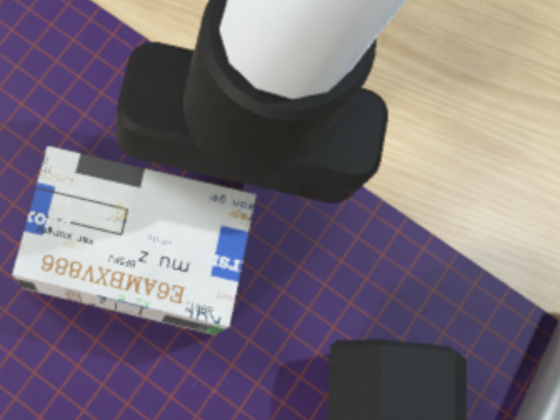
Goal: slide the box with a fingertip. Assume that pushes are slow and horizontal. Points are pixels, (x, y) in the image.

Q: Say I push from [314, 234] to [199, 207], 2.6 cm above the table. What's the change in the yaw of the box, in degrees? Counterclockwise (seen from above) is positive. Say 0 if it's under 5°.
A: 15
